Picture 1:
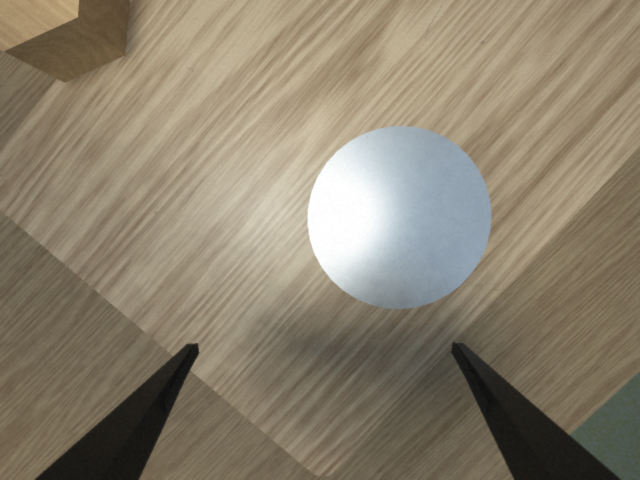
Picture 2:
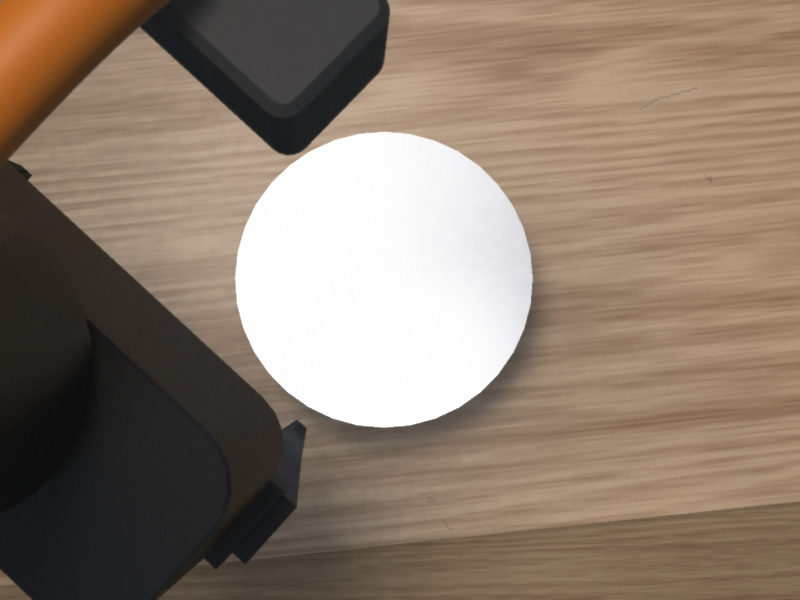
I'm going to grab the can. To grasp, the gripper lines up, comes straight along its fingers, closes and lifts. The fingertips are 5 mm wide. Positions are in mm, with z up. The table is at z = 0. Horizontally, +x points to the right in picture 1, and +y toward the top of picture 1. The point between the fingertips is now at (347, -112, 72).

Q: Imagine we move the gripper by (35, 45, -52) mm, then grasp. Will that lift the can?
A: Yes.

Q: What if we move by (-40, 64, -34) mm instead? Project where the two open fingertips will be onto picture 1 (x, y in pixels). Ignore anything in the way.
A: (134, 183) and (338, 181)

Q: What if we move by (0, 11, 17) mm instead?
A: (179, 333) and (472, 332)

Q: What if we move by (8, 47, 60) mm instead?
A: (118, 224) and (620, 221)
